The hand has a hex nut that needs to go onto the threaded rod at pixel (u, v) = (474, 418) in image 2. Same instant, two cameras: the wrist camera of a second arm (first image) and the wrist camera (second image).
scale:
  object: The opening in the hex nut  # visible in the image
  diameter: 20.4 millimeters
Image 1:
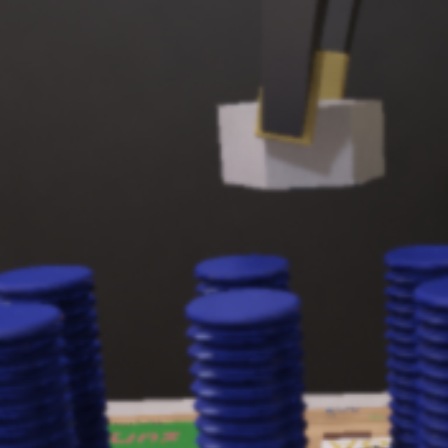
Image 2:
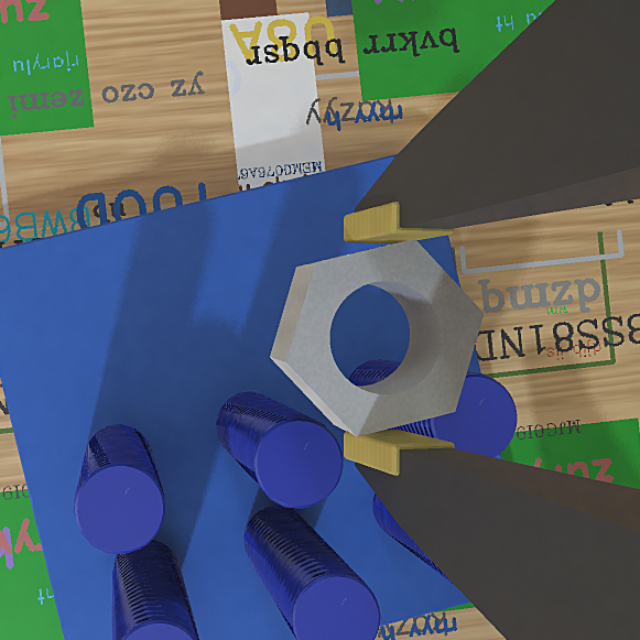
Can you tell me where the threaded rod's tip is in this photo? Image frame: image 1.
(429, 253)
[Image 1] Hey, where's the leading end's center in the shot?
(305, 179)
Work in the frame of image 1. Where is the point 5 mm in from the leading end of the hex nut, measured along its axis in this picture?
(304, 157)
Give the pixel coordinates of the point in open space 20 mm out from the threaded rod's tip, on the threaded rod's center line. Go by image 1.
(428, 157)
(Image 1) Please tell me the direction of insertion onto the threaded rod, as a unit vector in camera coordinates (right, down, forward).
[0.02, 0.97, 0.24]
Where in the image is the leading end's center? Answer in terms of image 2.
(359, 334)
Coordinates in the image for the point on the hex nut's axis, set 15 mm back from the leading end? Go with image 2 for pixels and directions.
(382, 337)
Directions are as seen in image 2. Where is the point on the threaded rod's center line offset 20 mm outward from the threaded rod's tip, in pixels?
(516, 430)
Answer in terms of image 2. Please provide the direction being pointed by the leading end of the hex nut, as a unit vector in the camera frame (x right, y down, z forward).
[-0.05, -0.02, 1.00]
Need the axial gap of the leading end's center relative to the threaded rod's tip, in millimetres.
14.1 mm
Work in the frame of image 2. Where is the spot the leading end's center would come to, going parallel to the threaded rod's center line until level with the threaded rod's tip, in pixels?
(341, 333)
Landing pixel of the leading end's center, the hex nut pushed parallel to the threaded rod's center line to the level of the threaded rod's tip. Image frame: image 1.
(308, 240)
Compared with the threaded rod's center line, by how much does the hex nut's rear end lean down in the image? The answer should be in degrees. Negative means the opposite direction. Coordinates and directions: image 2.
+1
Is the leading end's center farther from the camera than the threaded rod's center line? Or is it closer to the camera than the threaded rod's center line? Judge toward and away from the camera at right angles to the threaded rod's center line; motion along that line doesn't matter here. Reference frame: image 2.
closer
